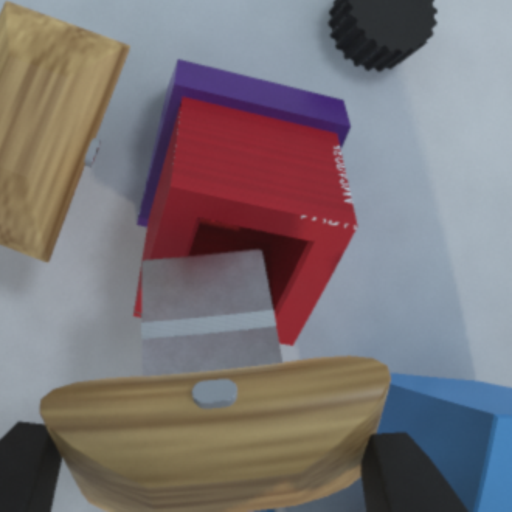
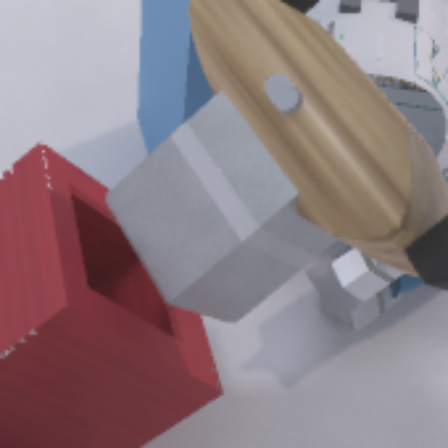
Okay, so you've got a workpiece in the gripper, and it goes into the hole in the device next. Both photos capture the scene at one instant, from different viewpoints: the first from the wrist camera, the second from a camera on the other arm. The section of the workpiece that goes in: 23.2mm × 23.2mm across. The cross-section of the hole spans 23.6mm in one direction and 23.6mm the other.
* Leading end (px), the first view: (205, 291)
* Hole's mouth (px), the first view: (239, 271)
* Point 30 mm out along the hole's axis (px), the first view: (239, 383)
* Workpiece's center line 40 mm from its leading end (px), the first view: (222, 467)
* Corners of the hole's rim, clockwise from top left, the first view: (200, 221), (309, 243), (274, 314), (175, 295)
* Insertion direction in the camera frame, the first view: [0.04, -0.50, 0.87]
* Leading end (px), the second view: (168, 263)
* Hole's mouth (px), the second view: (125, 262)
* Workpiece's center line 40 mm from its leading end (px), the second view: (346, 109)
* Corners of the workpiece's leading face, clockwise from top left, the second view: (105, 201), (170, 229), (228, 323), (165, 303)
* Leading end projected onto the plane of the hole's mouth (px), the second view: (128, 292)
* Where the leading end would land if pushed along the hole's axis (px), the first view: (206, 260)
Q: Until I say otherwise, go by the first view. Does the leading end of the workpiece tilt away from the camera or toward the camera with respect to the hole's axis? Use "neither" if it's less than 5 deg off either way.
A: neither
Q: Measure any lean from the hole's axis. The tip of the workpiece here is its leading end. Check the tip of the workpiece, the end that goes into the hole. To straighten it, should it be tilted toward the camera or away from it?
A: Away from it
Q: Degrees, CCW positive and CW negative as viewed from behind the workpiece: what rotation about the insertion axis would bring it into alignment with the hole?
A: -18°
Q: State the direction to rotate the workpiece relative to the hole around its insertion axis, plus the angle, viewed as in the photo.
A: clockwise, 18°
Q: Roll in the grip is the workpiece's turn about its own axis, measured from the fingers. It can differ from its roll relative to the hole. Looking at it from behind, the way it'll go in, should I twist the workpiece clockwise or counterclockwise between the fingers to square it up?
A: clockwise
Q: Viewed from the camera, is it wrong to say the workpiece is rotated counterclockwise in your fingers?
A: No
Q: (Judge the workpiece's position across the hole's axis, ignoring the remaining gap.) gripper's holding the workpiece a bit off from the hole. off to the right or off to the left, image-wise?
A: to the left
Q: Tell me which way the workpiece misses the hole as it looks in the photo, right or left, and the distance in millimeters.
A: Left, 7.2 millimeters
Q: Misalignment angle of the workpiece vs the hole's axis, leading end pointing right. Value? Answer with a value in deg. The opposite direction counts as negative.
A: -6
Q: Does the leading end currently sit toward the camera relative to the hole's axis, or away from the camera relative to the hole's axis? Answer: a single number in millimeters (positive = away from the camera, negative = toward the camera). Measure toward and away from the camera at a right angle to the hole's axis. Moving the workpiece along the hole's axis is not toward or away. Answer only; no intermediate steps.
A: -3.2
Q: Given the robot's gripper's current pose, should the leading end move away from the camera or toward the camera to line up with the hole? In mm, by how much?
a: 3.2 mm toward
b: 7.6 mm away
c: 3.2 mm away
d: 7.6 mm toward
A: c
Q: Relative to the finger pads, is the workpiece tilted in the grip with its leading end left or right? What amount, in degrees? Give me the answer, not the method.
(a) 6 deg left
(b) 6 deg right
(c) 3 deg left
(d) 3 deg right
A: a
